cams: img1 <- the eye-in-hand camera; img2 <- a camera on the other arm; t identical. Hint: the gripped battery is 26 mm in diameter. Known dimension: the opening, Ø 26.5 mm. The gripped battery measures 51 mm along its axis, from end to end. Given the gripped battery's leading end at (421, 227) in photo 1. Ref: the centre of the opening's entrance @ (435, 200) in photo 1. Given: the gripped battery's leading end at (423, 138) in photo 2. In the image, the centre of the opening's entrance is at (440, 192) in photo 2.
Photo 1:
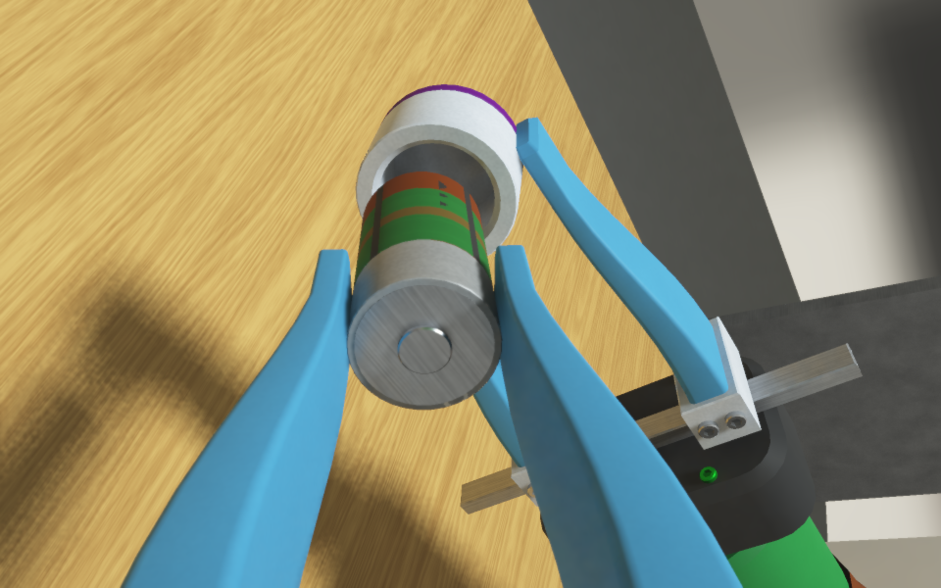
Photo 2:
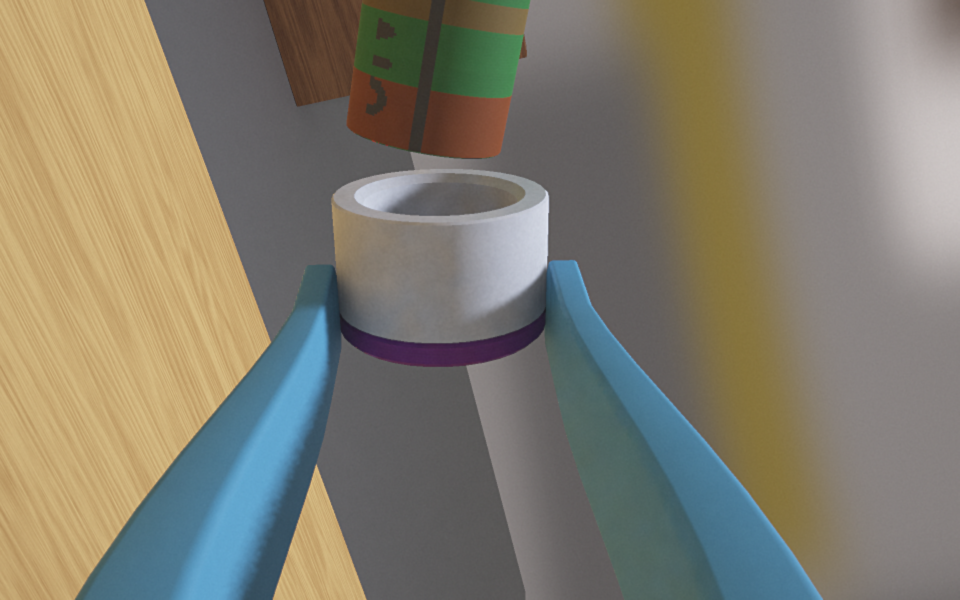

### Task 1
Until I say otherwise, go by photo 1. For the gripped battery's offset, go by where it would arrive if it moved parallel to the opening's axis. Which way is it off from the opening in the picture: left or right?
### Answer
Left
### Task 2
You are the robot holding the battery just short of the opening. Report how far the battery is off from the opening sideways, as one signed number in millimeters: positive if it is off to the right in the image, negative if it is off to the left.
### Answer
-1.2 mm
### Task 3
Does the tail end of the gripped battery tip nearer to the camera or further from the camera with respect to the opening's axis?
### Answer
nearer
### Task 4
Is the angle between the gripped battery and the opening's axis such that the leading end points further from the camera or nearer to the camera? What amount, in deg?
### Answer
further, 8 degrees
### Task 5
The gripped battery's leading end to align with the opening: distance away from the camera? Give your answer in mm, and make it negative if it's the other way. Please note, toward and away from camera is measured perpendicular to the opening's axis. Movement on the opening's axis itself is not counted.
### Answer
-2.3
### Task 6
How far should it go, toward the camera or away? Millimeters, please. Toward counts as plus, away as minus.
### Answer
+2.3 mm
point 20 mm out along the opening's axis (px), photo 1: (422, 244)
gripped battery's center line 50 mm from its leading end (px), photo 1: (424, 347)
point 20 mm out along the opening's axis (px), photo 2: (437, 73)
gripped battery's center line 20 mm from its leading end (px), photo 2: (444, 15)
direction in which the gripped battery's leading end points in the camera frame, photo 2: [-0.19, 0.91, 0.36]
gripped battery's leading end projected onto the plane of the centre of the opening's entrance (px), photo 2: (425, 193)
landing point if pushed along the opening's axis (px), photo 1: (428, 207)
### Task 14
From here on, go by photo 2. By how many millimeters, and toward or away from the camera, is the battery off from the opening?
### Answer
0.6 mm toward the camera.
